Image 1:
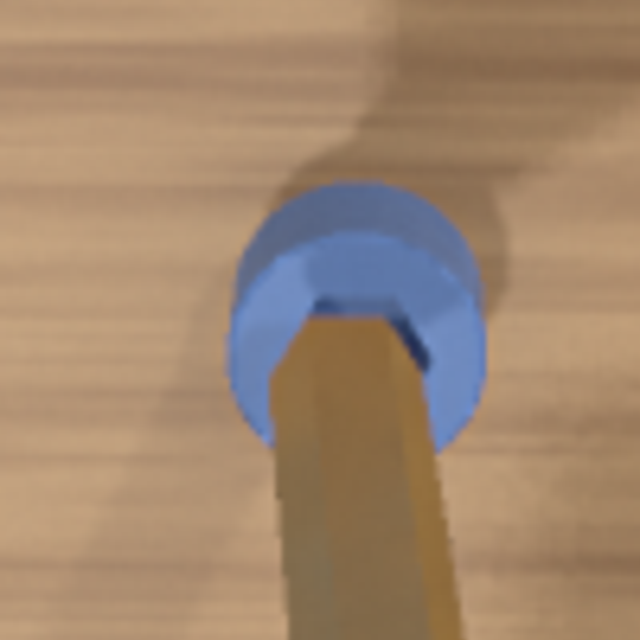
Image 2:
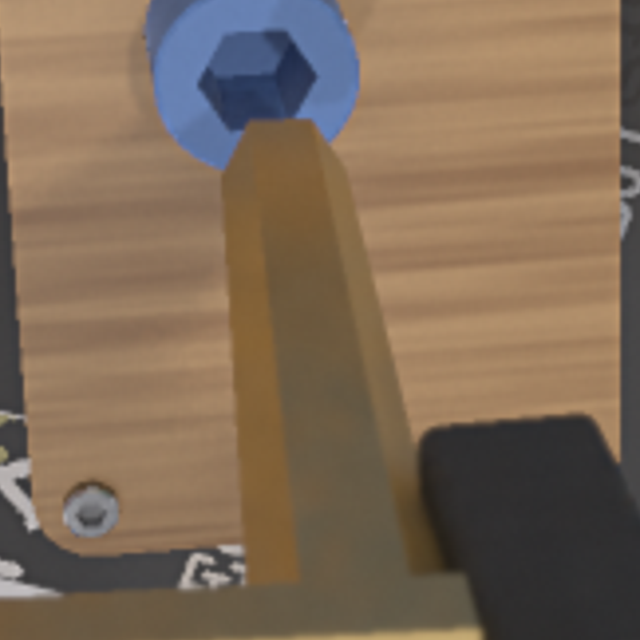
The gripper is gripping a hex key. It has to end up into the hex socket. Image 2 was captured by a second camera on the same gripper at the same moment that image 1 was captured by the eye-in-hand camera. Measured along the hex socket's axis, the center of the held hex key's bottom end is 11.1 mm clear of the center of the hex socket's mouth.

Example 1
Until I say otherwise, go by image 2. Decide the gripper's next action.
Tilt the hex key's back end 2 deg to the right and 8 deg away from the viewer, pivoting on its tip. Shift the hex key 3.2 mm toward the viewer. Then guide it straight in.
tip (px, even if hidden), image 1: (344, 373)
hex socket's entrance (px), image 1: (356, 360)
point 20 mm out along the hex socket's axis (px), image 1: (354, 469)
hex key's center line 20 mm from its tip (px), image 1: (363, 529)
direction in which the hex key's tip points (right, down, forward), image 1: [-0.07, -0.54, 0.84]
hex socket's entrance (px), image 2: (257, 80)
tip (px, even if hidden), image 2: (283, 170)
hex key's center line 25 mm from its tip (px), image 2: (300, 280)
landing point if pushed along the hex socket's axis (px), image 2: (267, 114)
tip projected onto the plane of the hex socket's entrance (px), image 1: (346, 316)

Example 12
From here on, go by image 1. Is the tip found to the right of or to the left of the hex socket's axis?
left

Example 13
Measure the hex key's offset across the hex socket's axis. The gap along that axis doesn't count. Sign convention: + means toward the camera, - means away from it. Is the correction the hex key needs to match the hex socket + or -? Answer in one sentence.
The correction is -.

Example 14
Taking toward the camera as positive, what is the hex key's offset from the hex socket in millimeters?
3.1 mm
